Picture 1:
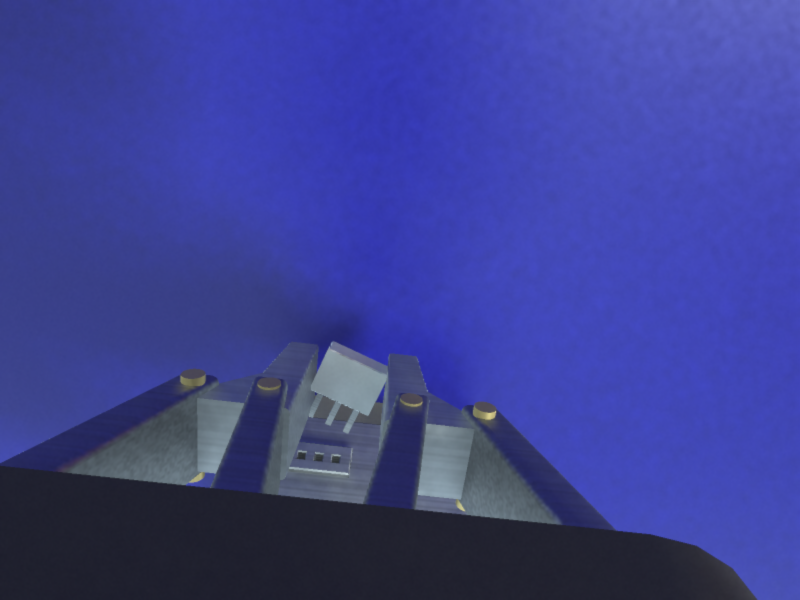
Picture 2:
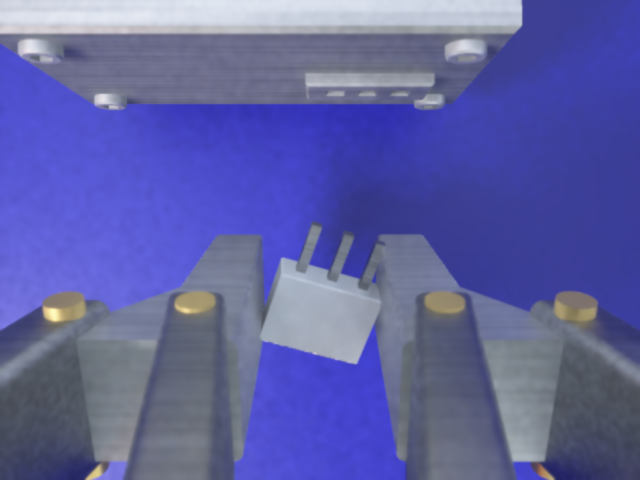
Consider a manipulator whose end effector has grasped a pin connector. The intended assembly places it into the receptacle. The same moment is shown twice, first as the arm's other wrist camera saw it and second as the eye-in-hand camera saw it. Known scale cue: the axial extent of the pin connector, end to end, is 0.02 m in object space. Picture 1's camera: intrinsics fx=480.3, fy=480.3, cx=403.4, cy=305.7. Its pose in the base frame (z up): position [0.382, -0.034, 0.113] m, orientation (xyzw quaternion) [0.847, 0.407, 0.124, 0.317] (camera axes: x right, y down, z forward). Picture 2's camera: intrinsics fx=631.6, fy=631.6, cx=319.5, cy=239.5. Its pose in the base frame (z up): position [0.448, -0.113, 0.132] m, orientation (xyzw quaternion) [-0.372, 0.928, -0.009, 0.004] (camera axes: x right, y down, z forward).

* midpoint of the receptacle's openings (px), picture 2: [367, 93]
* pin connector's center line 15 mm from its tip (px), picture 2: [317, 315]

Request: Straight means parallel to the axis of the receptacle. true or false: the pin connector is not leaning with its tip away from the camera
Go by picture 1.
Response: true
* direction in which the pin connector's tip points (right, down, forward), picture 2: [0.32, -0.87, -0.38]
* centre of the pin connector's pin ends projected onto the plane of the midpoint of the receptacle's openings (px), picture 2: [349, 87]

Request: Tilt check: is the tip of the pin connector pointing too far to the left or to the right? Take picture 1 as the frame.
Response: left

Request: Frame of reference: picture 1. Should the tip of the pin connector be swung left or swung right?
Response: It should be swung right.
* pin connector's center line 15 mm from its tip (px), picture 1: [351, 375]
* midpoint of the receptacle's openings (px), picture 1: [318, 456]

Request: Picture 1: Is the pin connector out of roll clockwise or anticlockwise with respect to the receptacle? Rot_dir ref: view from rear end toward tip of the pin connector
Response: clockwise

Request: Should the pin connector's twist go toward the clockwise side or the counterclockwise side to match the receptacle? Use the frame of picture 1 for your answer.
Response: counterclockwise
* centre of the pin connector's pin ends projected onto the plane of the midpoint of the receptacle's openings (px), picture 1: [327, 469]
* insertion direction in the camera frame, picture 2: [0.00, -1.00, 0.02]
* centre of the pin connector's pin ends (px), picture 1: [328, 423]

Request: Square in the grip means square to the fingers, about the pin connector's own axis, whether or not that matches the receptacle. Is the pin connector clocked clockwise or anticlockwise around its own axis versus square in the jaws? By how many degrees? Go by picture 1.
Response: 2° clockwise
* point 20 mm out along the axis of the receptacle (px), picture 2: [367, 221]
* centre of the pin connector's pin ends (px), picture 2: [349, 233]
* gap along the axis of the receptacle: 0.0221 m

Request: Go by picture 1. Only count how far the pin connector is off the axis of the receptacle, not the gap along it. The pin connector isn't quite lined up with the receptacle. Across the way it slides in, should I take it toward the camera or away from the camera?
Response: away

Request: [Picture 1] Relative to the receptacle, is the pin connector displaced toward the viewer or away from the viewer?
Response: Toward the viewer
